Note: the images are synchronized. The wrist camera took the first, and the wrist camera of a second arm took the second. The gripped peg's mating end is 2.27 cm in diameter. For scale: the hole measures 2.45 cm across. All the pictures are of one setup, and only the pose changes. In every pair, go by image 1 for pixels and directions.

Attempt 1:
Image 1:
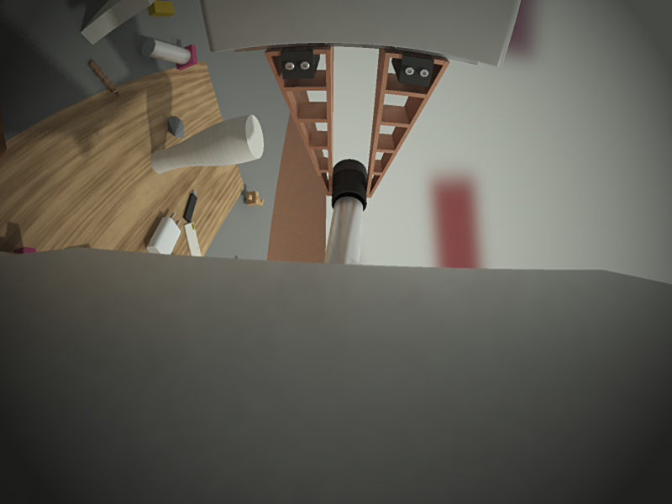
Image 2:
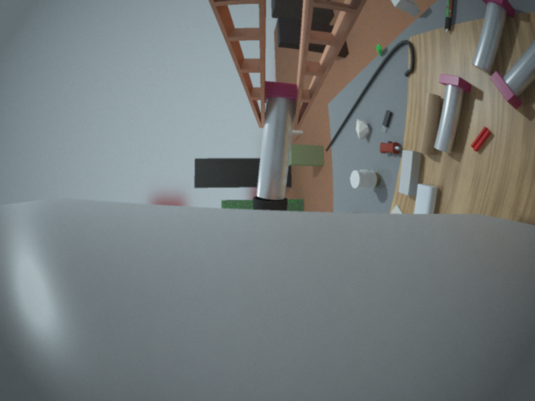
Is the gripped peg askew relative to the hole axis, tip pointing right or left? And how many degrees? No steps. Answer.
4 degrees right
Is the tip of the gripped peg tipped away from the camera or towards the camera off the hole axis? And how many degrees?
2 degrees away
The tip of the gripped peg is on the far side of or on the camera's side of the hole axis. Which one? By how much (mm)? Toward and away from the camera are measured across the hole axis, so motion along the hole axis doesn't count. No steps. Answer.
3 mm to the far side
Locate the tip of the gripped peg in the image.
(348, 207)

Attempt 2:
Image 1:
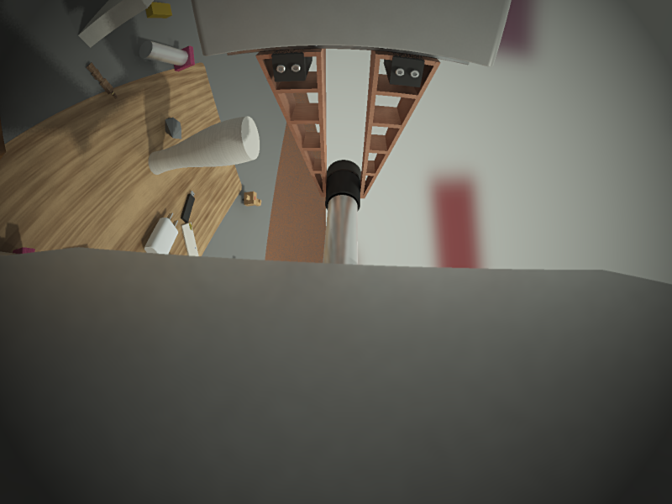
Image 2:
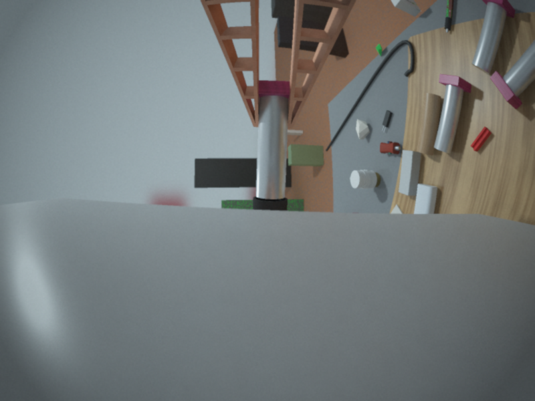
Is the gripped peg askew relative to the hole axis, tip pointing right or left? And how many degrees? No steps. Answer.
0 degrees
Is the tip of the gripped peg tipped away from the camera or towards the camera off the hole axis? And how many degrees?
0 degrees
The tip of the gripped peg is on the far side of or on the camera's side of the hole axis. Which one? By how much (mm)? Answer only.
0 mm
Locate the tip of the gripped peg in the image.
(342, 206)

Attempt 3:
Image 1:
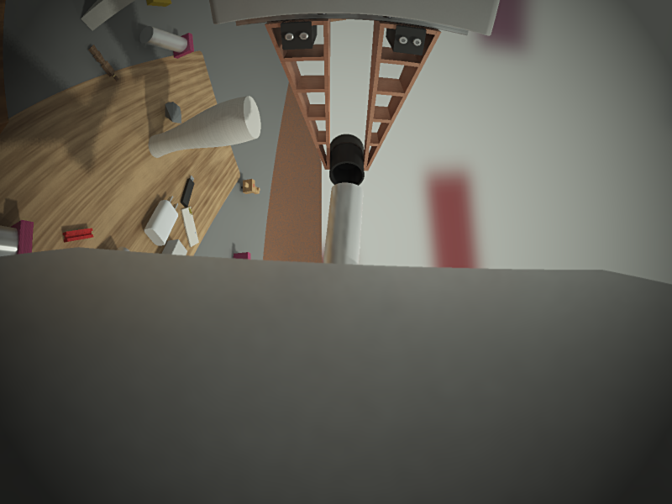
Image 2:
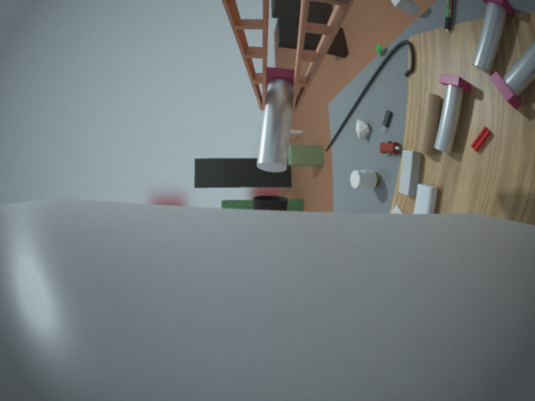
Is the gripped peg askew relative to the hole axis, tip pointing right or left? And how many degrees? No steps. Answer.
5 degrees right
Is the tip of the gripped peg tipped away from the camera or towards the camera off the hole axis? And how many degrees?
21 degrees towards
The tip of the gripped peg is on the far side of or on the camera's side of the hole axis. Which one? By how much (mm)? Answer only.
6 mm to the camera's side
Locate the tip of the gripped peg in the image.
(347, 190)

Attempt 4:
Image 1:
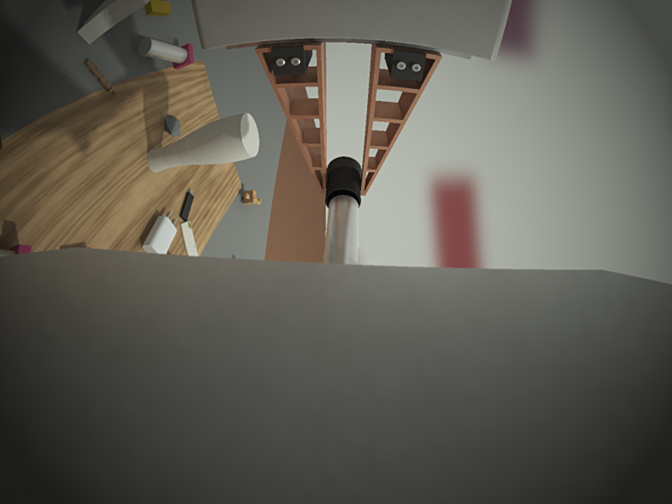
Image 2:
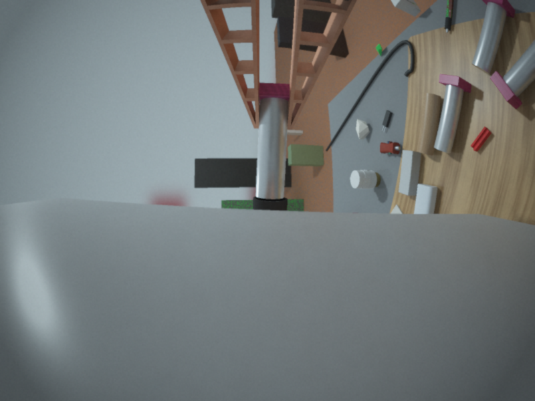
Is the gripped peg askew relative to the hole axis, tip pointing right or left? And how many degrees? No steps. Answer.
1 degree right
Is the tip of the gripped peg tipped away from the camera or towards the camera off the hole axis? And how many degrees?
0 degrees
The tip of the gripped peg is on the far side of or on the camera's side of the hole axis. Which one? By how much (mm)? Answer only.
4 mm to the far side
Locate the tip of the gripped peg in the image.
(343, 206)

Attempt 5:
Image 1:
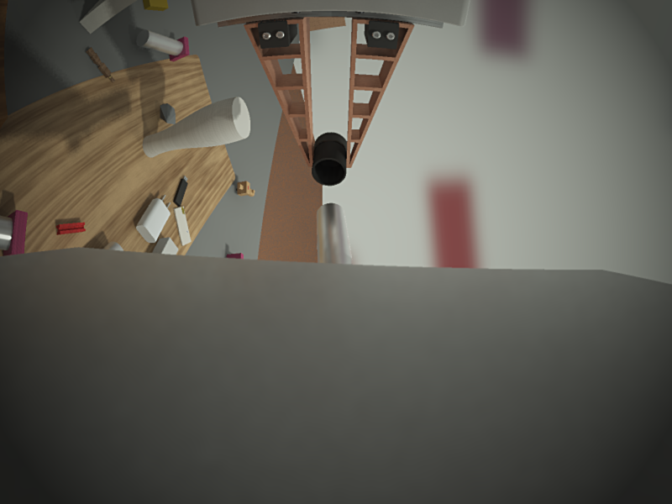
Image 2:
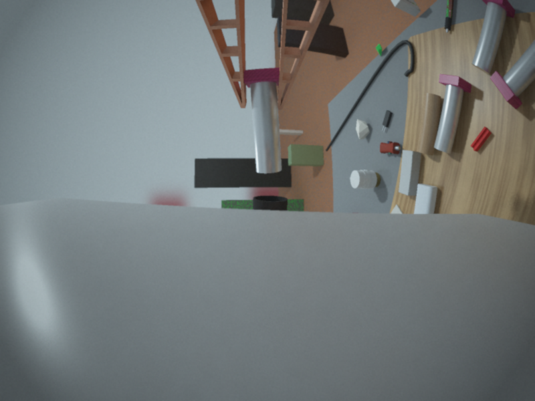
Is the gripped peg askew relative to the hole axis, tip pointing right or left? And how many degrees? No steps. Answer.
5 degrees left
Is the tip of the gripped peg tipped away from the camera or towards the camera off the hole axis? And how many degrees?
10 degrees away
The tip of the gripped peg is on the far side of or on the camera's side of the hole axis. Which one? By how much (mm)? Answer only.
27 mm to the far side
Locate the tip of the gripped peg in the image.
(330, 214)

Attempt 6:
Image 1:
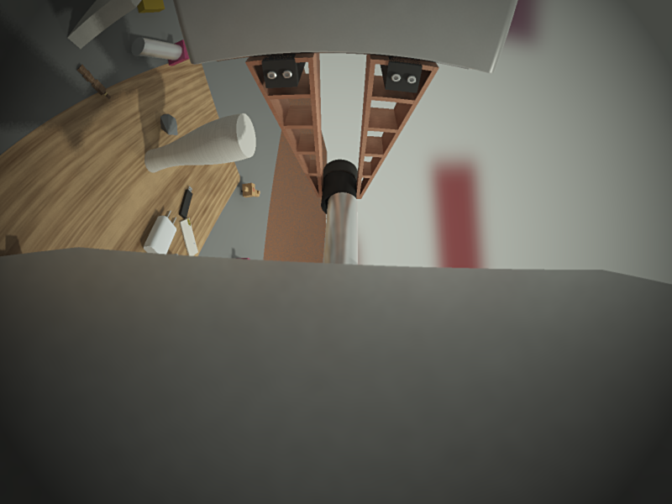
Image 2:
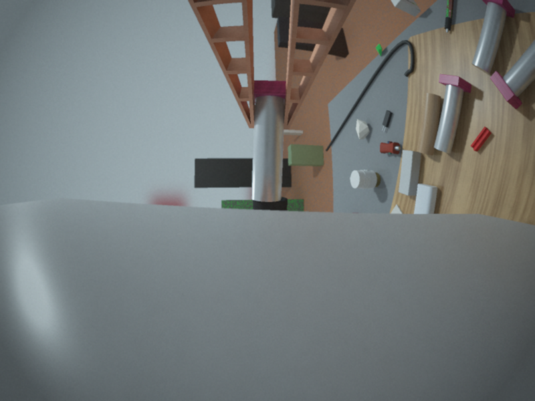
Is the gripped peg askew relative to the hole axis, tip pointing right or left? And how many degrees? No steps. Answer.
0 degrees
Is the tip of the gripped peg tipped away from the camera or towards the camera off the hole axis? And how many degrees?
0 degrees
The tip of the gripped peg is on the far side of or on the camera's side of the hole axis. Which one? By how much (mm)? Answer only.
4 mm to the camera's side
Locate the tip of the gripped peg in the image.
(342, 203)
